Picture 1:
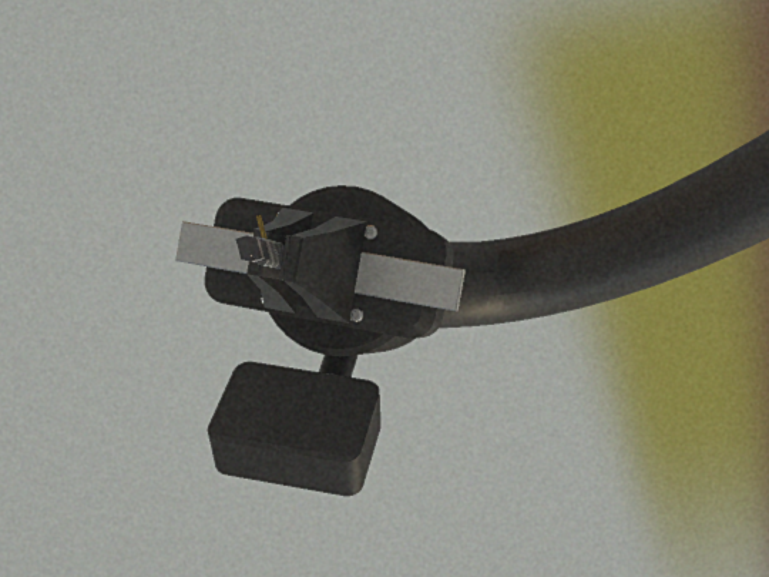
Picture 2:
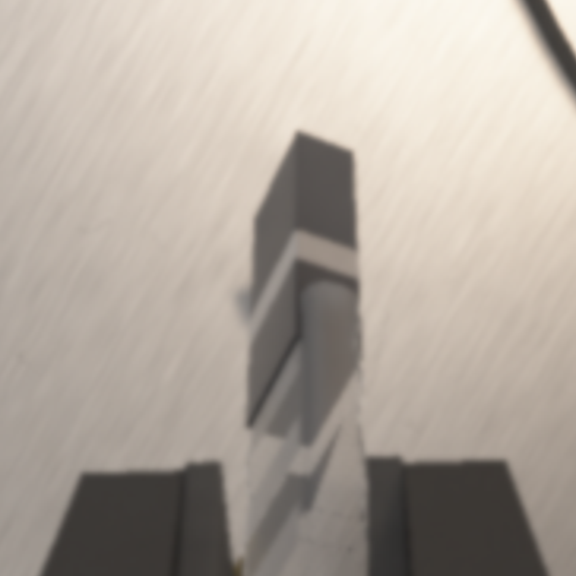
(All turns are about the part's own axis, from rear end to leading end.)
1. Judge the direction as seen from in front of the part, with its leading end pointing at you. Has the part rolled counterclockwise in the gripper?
Yes
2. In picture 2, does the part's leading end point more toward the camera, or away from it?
Away
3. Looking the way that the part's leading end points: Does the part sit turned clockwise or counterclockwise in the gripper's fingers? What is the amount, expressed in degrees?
26° clockwise
